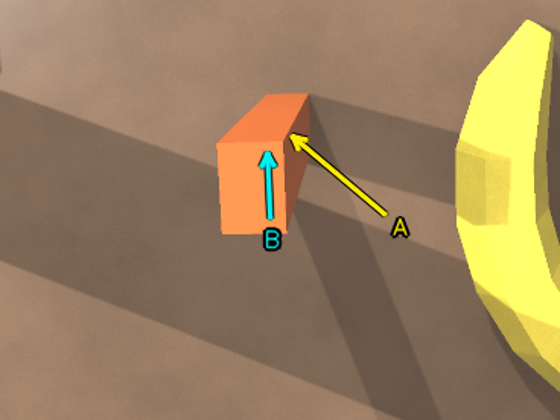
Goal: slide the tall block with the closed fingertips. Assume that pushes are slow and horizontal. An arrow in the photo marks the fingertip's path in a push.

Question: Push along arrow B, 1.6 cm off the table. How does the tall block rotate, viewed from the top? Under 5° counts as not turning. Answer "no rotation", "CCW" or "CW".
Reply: CW
